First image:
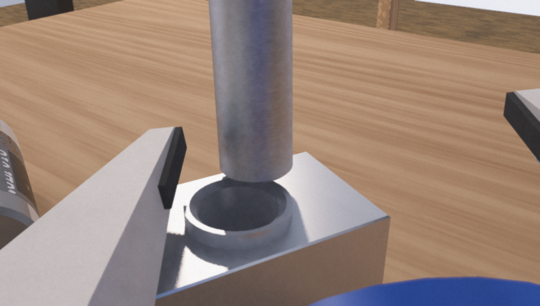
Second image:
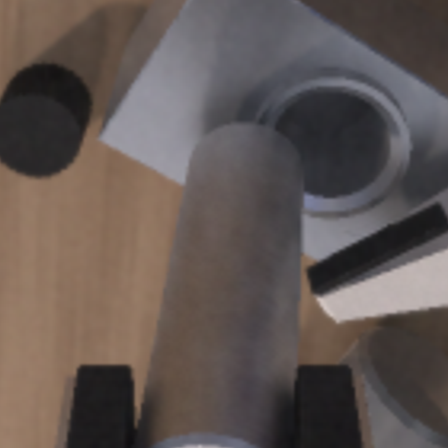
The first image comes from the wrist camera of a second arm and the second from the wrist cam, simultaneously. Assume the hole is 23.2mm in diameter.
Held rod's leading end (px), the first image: [256, 168]
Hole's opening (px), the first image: [238, 202]
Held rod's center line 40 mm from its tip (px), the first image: [251, 35]
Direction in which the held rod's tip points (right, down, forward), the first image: [0.02, 0.91, 0.42]
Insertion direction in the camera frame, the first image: [0.01, 0.88, 0.47]
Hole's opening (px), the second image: [331, 150]
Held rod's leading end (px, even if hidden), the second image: [246, 170]
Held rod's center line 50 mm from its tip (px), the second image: [227, 336]
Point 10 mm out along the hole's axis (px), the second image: [333, 175]
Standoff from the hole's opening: 2 mm
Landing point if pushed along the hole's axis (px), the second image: [246, 165]
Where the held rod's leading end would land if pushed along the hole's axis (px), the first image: [256, 173]

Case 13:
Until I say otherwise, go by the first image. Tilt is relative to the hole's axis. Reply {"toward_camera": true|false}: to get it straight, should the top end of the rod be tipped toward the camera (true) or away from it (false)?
{"toward_camera": true}

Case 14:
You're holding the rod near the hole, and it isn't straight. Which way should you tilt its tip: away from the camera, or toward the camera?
away

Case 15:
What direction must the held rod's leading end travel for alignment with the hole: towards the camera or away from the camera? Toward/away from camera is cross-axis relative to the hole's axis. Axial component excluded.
Towards

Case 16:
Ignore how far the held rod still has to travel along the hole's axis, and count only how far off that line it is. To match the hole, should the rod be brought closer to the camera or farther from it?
Closer

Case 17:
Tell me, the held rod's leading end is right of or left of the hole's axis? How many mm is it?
Right, 6 mm

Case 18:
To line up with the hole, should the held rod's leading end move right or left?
Left

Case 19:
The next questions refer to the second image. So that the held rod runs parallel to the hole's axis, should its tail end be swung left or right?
Right

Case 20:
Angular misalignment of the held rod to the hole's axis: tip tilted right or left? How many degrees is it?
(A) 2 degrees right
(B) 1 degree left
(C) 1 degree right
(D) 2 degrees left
A

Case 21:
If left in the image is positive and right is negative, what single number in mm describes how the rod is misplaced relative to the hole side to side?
+16 mm

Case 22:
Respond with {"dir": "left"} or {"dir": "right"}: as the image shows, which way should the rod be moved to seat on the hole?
{"dir": "right"}
